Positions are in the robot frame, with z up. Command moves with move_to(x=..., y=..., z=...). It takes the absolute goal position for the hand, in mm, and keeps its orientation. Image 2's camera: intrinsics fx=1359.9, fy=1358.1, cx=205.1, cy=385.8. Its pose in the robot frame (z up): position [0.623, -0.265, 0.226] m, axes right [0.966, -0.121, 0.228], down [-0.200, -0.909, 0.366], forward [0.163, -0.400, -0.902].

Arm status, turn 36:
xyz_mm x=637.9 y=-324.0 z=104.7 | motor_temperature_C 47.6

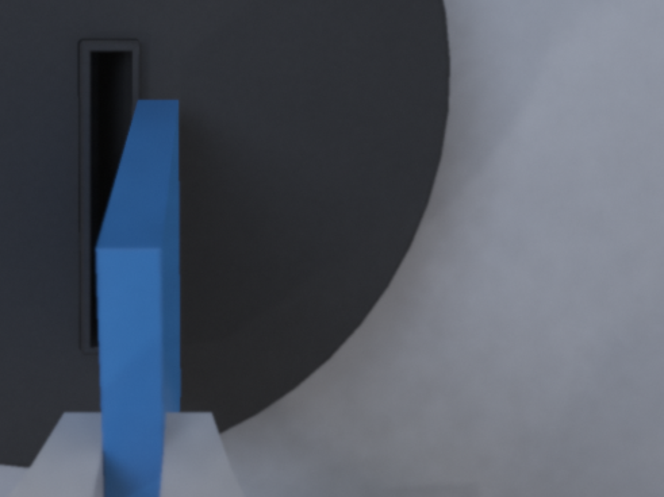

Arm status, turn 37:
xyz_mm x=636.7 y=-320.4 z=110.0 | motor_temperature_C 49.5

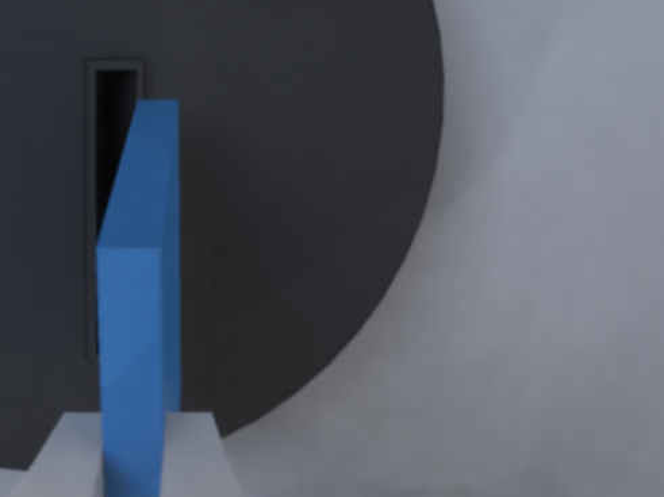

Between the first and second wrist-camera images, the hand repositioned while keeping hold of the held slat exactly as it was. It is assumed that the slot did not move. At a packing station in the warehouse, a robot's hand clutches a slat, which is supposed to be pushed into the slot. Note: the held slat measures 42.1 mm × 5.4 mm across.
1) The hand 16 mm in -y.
move_to(x=636.7, y=-336.4, z=110.0)
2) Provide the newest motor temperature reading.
49.5 C
